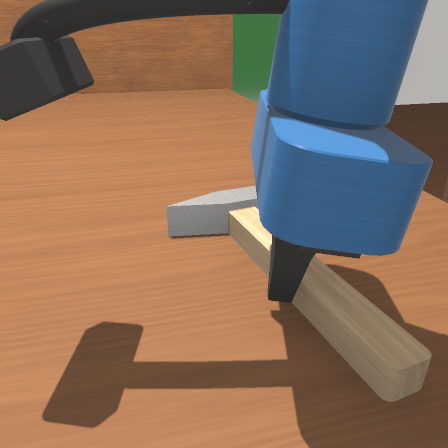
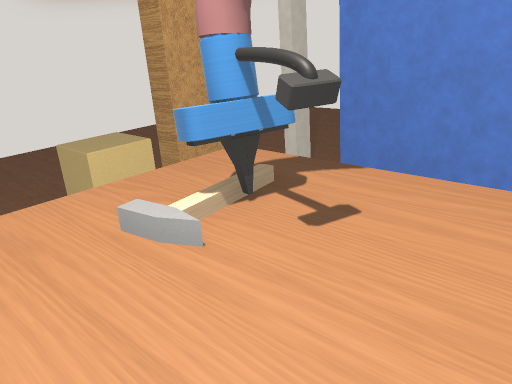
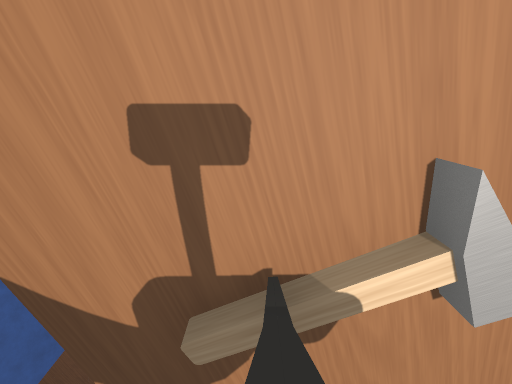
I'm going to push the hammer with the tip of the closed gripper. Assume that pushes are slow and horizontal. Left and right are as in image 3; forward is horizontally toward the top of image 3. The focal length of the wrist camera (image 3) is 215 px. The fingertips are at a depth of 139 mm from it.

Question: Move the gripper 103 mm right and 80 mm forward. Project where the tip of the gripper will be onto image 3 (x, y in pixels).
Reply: (475, 159)

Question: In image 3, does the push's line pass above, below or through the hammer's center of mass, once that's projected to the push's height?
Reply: Above it

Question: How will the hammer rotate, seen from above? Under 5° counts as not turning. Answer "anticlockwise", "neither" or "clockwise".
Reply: clockwise
